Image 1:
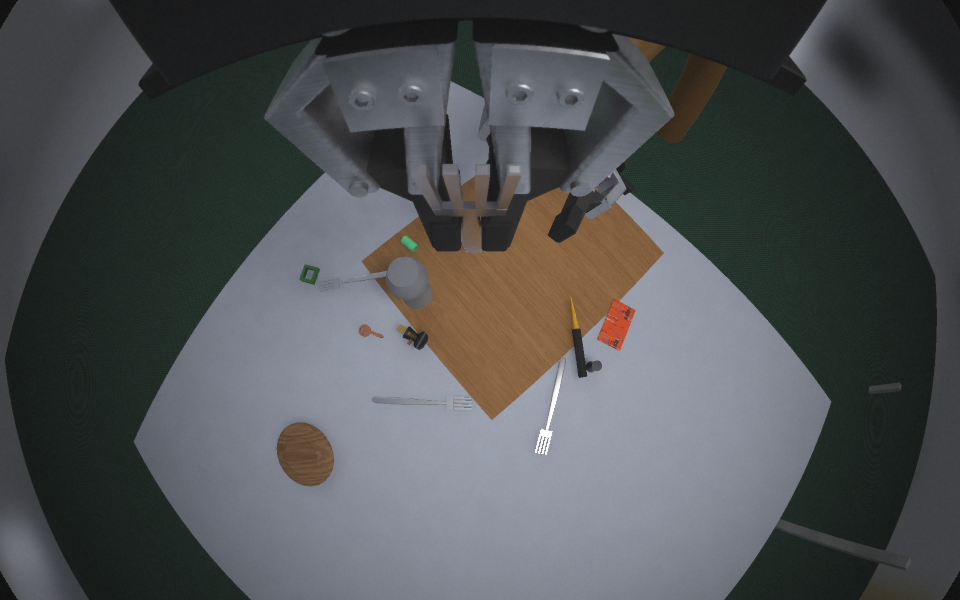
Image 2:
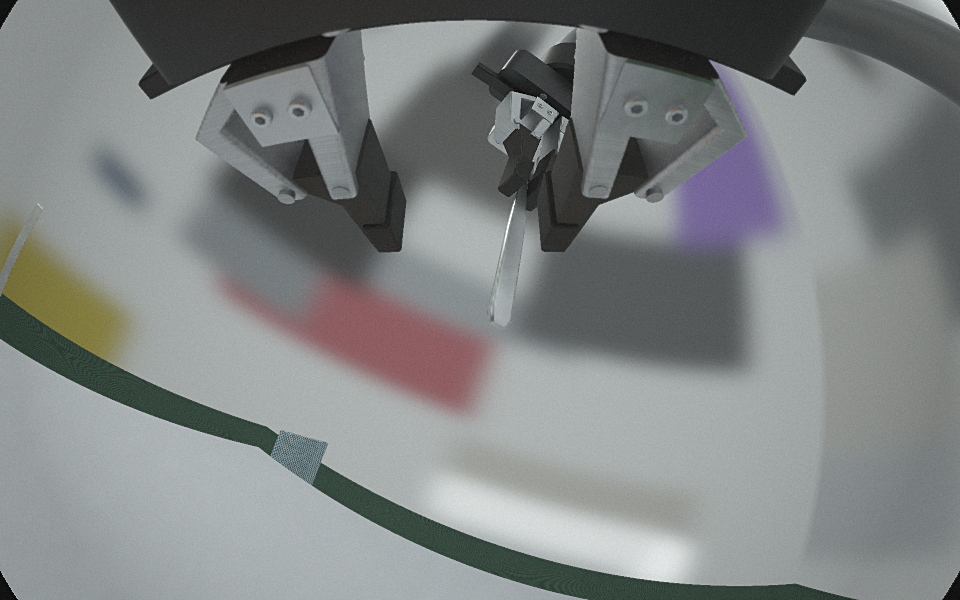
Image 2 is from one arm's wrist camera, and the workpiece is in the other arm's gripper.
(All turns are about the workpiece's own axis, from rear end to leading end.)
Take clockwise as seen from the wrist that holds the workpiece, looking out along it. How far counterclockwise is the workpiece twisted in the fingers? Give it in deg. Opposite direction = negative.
-0.2
